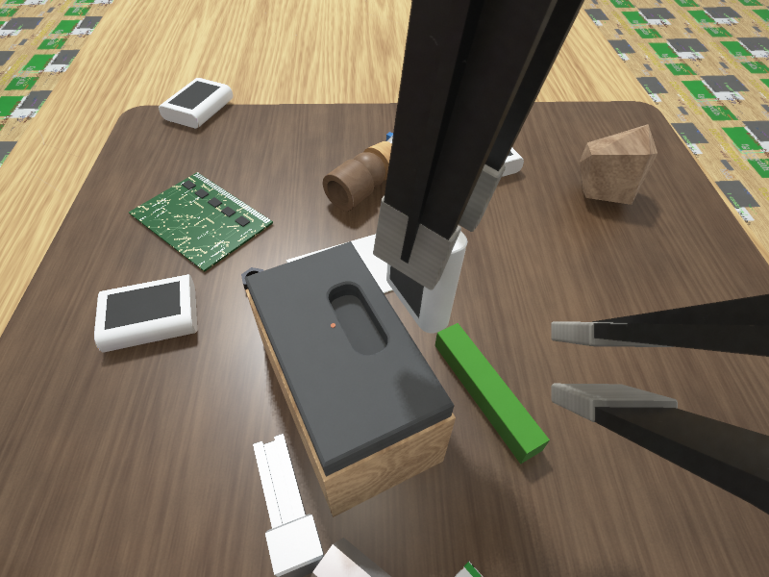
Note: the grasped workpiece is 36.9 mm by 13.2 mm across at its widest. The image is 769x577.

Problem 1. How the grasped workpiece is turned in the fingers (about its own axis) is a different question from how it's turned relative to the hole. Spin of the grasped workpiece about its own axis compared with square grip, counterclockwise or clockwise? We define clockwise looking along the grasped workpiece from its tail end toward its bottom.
Clockwise
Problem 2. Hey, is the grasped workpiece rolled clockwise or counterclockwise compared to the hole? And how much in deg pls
3° counterclockwise
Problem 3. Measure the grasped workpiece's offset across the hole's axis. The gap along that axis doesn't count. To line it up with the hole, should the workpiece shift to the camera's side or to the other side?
the camera's side
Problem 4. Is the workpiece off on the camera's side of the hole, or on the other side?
the other side
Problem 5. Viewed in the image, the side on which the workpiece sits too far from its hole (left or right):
Right
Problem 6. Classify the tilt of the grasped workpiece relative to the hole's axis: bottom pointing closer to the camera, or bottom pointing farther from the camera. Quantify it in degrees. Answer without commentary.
0°
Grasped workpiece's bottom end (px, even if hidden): [416, 299]
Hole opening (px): [357, 316]
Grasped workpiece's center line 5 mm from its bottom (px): [417, 292]
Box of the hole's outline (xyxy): [328, 282, 388, 353]
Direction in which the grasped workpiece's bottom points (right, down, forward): [-0.03, 0.63, 0.78]
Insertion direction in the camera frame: [-0.01, 0.63, 0.78]
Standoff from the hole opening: 1.4 mm
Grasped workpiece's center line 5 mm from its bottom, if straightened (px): [417, 292]
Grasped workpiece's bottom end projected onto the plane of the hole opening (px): [416, 301]
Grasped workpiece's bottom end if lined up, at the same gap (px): [357, 314]
